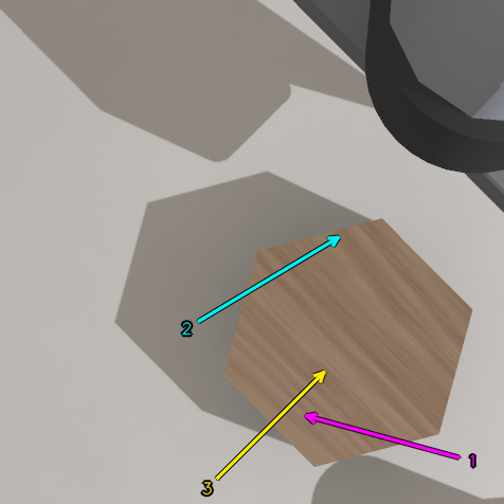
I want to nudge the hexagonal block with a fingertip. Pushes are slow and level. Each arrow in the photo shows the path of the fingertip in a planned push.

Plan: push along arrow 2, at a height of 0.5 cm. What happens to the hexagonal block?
It slides, and turns clockwise by about 35° (seen from above).

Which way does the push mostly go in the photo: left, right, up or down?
right

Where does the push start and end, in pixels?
From (199, 321) to (338, 237)
